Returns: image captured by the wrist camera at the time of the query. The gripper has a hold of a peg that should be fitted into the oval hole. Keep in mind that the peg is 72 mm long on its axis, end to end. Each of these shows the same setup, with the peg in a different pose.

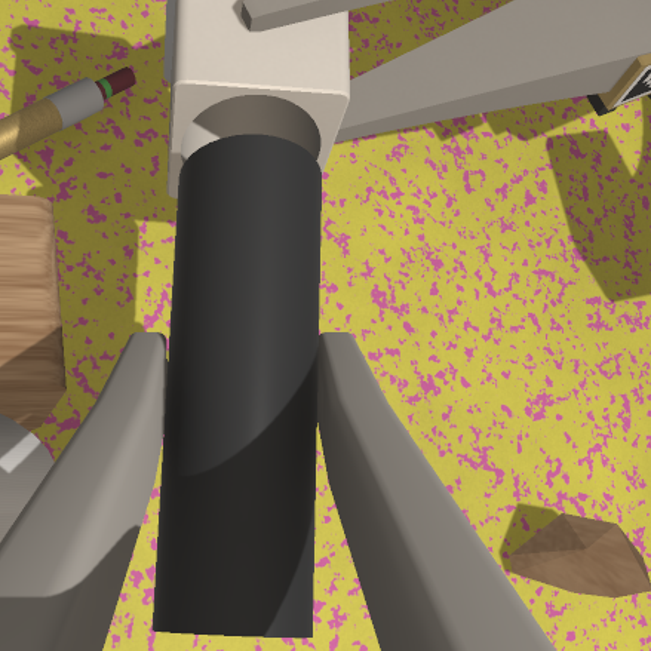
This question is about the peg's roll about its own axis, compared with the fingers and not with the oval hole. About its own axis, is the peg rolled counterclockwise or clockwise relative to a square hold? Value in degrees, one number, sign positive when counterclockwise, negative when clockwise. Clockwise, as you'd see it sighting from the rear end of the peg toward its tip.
-5.6
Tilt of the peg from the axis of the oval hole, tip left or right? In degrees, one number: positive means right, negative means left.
1.6
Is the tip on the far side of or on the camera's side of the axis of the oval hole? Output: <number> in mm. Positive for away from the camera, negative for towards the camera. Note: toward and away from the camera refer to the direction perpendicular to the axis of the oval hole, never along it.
-4.1
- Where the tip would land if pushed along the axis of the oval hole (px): (250, 138)

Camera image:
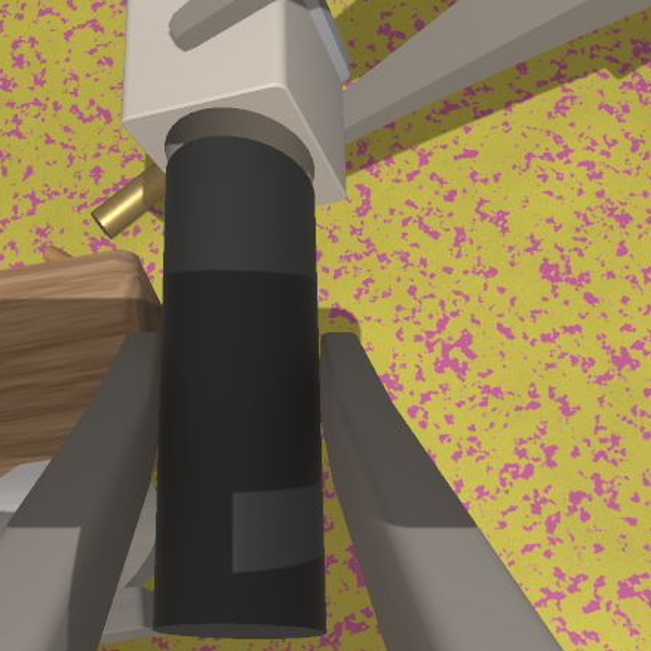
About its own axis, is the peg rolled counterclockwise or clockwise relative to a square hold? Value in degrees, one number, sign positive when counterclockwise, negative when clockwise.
20.8
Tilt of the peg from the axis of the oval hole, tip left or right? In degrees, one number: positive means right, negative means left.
0.0
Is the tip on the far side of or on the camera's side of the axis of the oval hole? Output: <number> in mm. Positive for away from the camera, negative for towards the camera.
-0.1
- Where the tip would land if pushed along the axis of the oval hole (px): (241, 163)

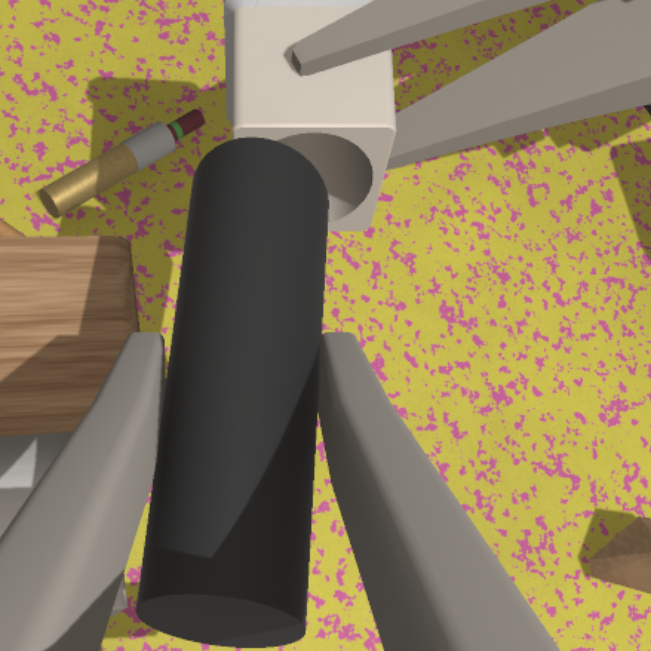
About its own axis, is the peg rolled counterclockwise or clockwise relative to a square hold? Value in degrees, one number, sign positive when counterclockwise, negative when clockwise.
6.3
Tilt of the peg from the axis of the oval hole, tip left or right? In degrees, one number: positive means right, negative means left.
4.4
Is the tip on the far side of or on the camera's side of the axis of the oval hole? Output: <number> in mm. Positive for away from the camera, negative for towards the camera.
-10.3
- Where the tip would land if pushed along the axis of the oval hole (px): (260, 155)

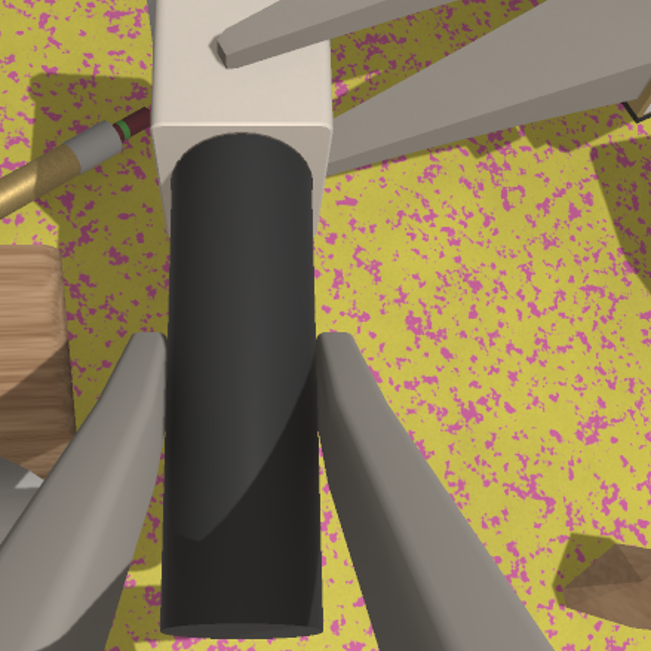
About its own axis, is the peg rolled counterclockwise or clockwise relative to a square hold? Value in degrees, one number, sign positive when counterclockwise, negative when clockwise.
0.0
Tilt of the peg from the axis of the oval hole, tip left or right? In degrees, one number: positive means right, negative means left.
0.0
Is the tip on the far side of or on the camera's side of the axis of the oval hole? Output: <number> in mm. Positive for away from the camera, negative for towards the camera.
0.0
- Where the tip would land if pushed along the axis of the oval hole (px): (241, 188)

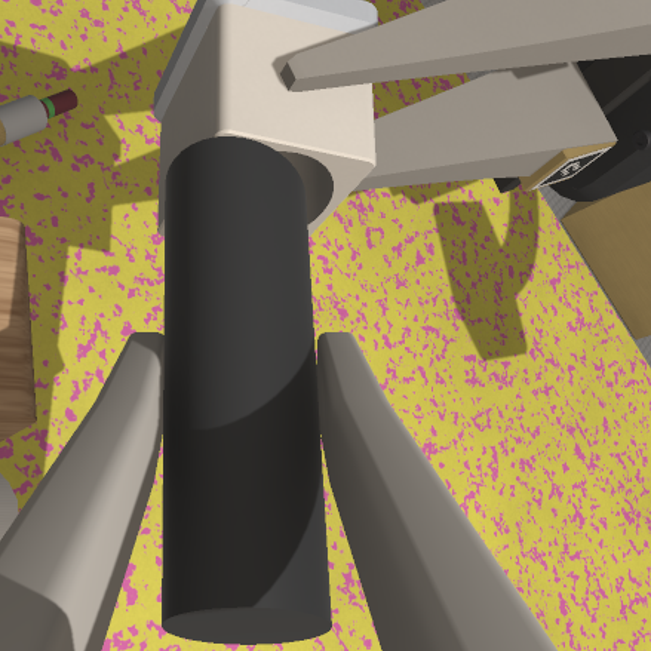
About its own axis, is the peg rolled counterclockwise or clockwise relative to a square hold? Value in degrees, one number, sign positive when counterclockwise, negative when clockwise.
11.2
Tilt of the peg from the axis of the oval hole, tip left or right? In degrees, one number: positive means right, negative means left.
-1.5
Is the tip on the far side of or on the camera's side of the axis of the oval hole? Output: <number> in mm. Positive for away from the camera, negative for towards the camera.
-4.5
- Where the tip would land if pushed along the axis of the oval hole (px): (236, 189)

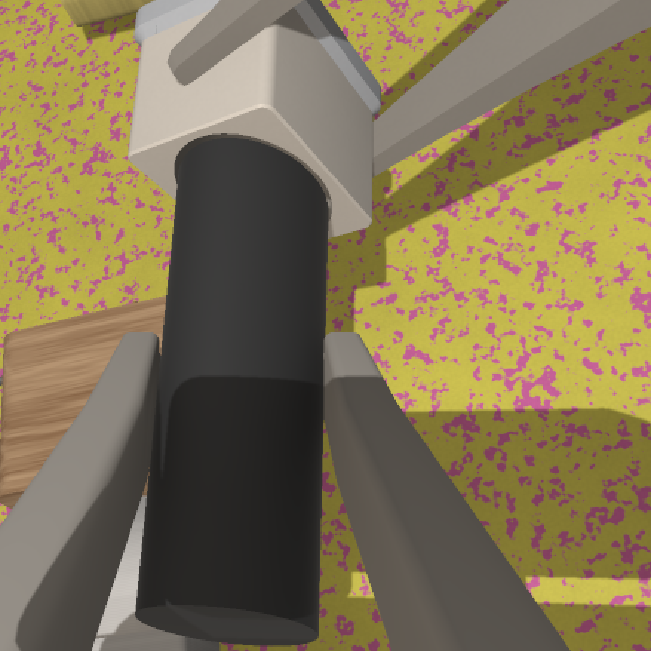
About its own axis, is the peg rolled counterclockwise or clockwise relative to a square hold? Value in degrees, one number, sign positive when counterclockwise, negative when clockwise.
25.6
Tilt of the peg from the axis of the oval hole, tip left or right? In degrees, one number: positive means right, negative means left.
0.0
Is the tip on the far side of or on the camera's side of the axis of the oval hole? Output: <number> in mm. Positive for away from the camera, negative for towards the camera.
0.1
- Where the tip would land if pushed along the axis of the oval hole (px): (255, 193)

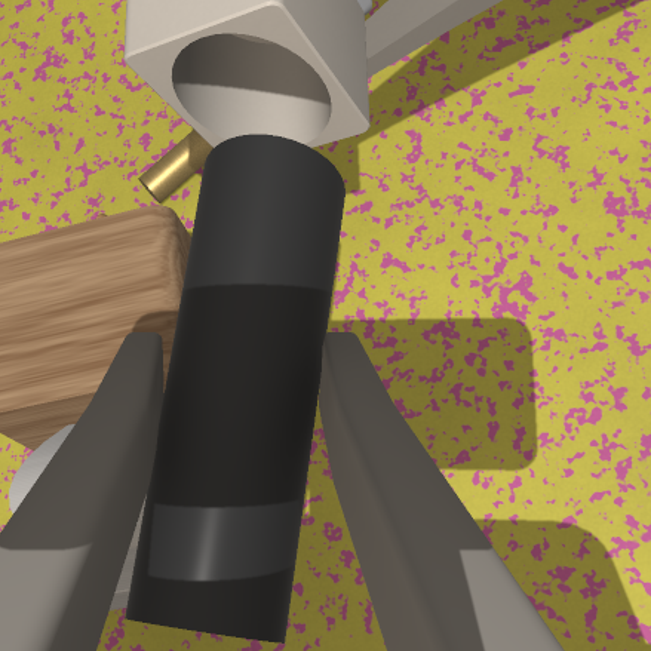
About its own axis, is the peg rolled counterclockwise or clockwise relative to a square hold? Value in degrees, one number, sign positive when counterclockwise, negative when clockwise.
6.7
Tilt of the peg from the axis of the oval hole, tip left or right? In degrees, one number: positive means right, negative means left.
8.7
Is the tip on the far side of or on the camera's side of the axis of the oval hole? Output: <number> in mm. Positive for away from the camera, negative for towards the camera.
4.5
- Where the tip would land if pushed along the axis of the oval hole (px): (273, 112)

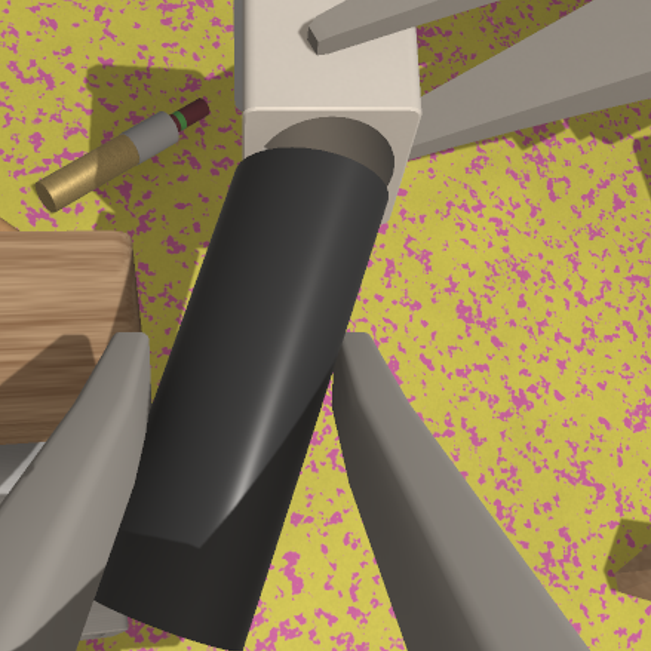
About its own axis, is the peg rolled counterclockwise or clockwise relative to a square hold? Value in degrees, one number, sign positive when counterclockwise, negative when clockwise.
-25.3
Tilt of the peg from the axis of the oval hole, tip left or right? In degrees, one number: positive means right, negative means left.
19.1
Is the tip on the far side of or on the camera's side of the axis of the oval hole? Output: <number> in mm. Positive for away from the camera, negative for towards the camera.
-6.2
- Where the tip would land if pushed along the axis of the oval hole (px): (307, 155)
